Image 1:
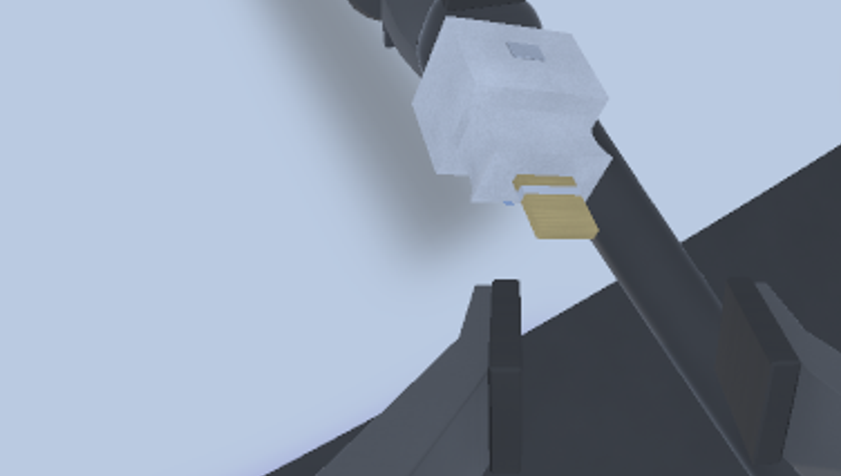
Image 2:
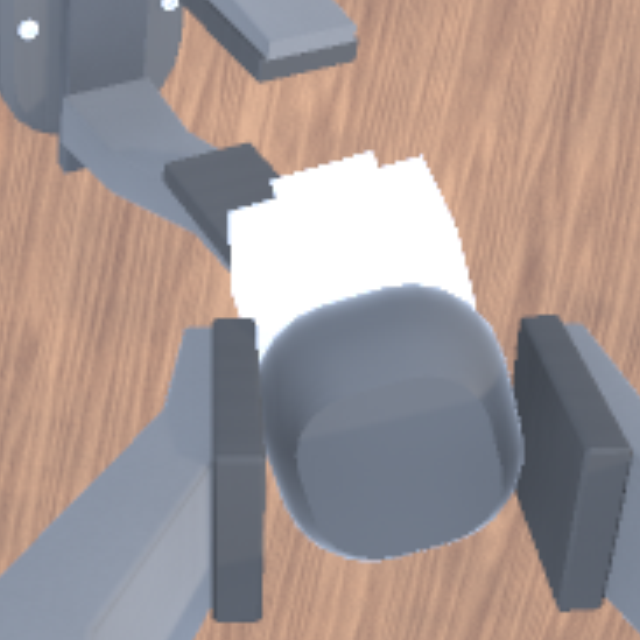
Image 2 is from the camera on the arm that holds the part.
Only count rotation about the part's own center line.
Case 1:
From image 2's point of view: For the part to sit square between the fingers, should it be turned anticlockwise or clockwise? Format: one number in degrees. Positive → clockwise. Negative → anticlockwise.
+17
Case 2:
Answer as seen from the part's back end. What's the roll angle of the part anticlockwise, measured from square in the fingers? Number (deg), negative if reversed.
+17
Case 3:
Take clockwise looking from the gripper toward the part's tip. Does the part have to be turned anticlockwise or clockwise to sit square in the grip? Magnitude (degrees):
Clockwise, 17 degrees
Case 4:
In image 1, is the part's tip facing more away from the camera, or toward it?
Toward
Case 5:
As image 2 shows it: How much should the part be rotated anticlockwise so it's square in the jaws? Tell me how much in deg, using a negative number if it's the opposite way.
-17
